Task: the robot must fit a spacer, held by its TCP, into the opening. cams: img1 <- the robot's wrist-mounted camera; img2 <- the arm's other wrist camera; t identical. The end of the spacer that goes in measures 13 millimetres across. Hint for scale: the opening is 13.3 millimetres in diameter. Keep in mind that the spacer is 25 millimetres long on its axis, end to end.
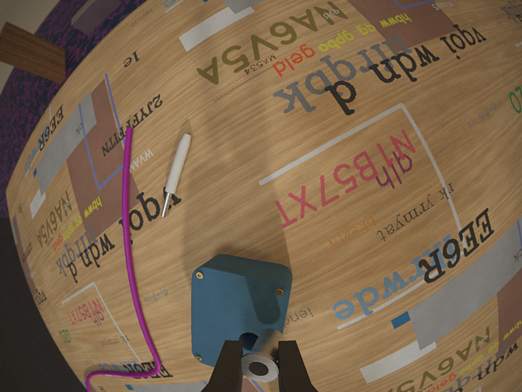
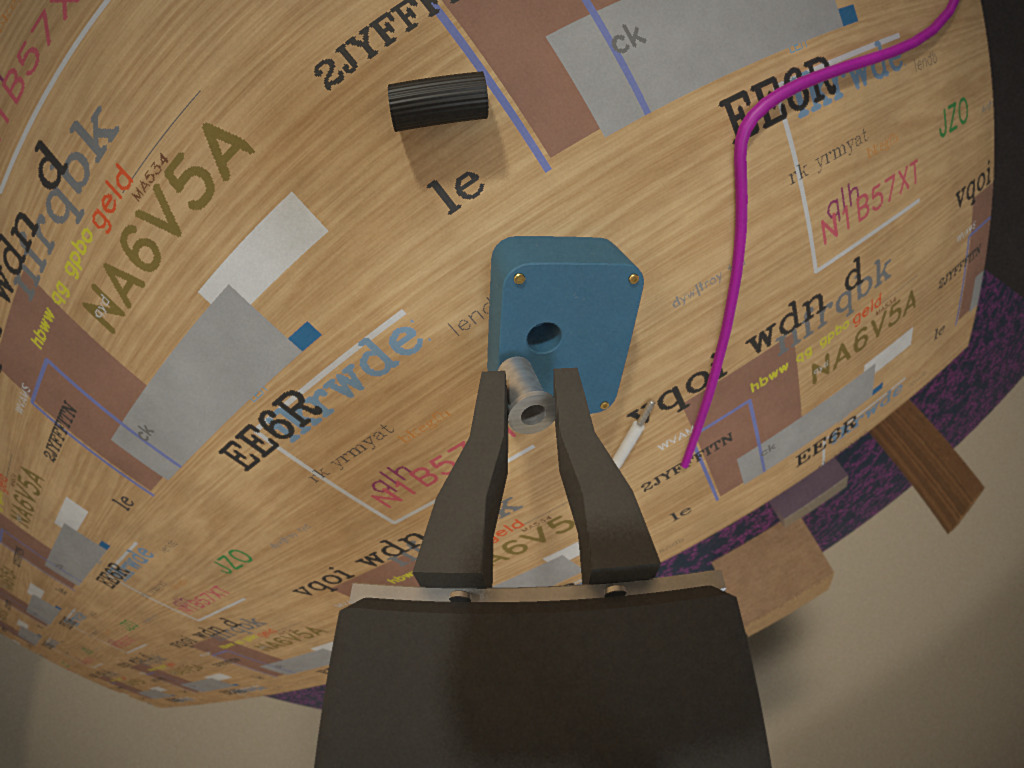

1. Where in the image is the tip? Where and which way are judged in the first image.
(271, 338)

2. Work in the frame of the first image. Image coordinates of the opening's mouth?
(249, 342)

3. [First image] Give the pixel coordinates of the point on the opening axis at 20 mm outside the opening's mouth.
(240, 364)

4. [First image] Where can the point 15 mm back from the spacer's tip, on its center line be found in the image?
(264, 355)

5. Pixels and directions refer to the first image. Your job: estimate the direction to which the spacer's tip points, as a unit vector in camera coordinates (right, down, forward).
[0.25, -0.02, 0.97]

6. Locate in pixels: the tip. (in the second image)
(514, 370)

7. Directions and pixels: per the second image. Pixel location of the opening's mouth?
(544, 338)

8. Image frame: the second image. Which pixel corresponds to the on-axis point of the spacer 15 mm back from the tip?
(525, 396)

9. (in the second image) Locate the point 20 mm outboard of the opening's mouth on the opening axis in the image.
(558, 370)

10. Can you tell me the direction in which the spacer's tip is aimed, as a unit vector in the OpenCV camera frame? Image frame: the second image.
[-0.25, -0.61, 0.75]

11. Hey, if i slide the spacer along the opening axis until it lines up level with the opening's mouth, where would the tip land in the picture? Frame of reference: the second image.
(512, 362)

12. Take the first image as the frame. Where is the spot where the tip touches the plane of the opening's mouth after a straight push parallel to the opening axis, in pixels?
(273, 332)

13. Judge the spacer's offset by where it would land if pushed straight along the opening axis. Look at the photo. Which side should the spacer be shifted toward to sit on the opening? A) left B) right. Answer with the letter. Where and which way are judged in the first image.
A

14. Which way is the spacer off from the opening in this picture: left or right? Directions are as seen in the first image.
right

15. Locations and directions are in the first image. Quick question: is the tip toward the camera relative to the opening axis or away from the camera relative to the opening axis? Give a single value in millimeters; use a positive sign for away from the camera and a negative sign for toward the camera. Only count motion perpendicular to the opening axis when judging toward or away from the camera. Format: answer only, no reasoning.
-12

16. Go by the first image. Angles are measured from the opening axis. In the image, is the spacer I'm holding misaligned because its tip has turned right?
Yes

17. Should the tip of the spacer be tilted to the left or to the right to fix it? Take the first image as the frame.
The tip should be tilted to the left.

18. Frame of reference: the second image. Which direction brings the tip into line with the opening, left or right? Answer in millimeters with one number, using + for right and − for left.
+15

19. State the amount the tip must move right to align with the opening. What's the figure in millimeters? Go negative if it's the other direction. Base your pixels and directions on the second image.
+15
